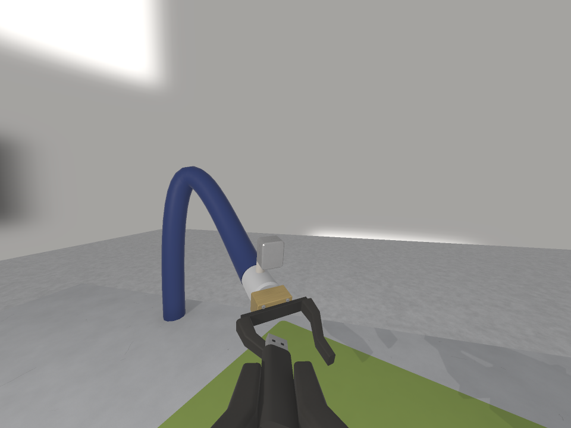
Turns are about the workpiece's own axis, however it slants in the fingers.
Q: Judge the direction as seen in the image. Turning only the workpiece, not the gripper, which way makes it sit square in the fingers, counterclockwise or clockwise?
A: Counterclockwise

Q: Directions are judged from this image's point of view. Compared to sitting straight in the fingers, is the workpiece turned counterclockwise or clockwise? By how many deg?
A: 23.6° clockwise
